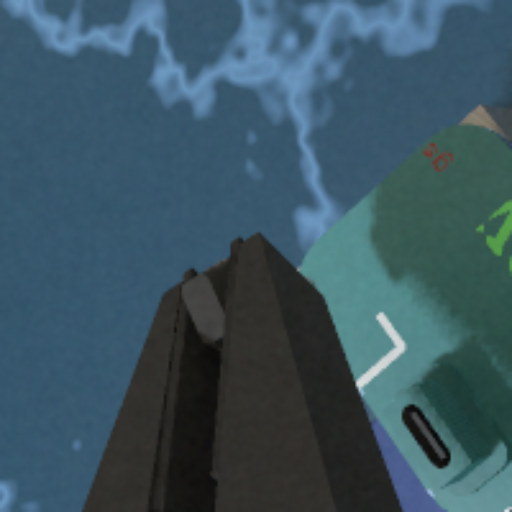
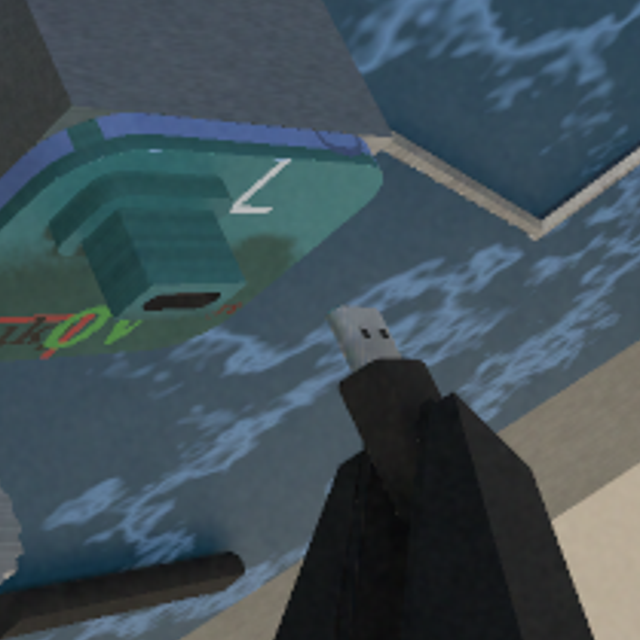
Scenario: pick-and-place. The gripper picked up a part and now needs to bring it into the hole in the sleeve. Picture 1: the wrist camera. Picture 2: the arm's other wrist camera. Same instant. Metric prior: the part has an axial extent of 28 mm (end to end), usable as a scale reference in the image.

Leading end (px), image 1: (316, 306)
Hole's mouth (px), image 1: (425, 436)
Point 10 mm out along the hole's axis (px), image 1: (394, 445)
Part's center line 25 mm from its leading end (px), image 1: (217, 308)
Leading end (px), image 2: (351, 311)
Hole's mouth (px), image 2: (182, 301)
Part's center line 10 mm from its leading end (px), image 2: (393, 398)
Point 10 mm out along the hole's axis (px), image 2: (225, 398)
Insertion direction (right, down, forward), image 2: [-0.46, -0.83, 0.33]
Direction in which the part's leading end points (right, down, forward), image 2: [-0.46, -0.83, 0.32]
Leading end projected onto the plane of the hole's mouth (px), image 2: (340, 289)
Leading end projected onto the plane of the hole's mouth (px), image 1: (325, 305)
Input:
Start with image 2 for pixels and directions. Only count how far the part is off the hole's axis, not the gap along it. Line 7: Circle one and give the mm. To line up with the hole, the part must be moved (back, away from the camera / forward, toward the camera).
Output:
Forward, toward the camera, 15.7 mm
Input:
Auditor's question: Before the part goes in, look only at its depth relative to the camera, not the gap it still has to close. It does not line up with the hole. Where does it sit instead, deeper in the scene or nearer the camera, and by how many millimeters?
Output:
Deeper in the scene, 15.7 mm
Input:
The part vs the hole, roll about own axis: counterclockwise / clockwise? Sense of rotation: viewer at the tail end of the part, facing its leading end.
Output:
Clockwise
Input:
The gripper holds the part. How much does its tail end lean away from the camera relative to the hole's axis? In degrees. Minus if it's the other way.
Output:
1
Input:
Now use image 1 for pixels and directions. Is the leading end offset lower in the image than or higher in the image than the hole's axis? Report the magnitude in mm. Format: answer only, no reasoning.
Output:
Higher, 17.8 mm
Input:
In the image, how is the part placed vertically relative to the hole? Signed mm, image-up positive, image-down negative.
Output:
+17.8 mm
